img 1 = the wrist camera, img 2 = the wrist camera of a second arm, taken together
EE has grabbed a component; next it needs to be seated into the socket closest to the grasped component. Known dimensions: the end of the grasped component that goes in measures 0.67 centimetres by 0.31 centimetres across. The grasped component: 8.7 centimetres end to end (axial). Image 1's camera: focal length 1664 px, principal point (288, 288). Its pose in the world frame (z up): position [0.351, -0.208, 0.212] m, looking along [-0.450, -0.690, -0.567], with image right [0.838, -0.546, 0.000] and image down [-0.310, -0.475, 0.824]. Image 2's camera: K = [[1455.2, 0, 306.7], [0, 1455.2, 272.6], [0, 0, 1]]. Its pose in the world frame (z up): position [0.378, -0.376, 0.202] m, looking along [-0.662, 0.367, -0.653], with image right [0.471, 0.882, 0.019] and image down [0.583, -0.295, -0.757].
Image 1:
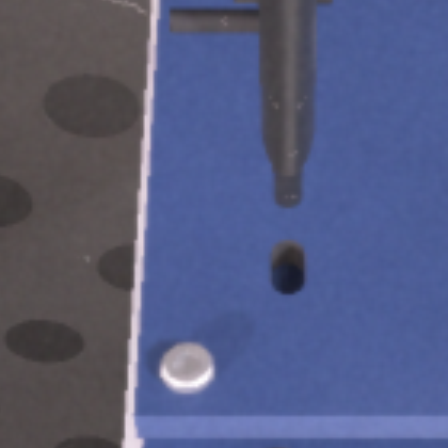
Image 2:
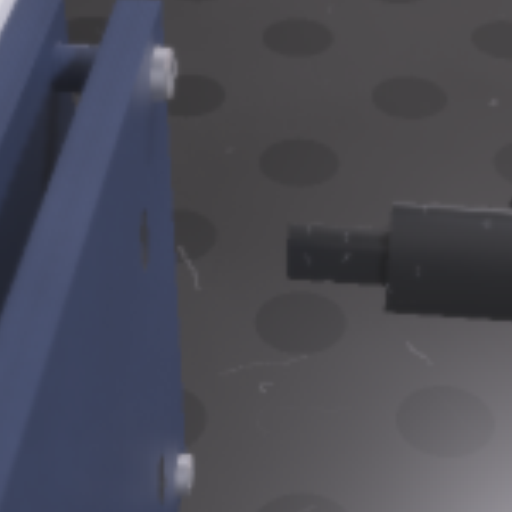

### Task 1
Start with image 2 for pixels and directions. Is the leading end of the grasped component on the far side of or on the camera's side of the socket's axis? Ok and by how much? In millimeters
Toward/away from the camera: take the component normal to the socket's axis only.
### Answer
0.0 mm

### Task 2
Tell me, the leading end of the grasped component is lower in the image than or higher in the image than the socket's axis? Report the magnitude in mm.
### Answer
0.0 mm

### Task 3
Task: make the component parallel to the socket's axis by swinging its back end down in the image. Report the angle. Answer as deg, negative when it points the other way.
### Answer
0

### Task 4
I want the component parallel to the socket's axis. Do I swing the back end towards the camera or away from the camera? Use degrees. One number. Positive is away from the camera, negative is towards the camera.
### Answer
0

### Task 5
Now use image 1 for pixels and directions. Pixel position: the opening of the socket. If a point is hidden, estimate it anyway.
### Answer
(287, 267)

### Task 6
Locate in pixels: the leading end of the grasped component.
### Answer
(287, 183)

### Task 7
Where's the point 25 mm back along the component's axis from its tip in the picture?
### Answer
(287, 14)

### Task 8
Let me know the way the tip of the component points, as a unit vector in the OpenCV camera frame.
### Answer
[0.00, 0.57, 0.82]

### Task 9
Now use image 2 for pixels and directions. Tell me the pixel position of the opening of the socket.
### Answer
(144, 240)

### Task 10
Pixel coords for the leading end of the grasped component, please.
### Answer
(288, 250)

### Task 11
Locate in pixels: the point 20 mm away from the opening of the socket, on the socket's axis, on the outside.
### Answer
(336, 254)

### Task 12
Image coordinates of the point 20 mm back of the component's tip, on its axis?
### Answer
(482, 264)

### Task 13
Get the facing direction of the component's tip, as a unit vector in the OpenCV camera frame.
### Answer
[-1.00, -0.07, 0.05]

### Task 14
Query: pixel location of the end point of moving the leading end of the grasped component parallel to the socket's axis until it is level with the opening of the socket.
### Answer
(144, 240)

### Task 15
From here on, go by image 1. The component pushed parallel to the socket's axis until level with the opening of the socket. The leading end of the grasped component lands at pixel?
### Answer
(287, 267)
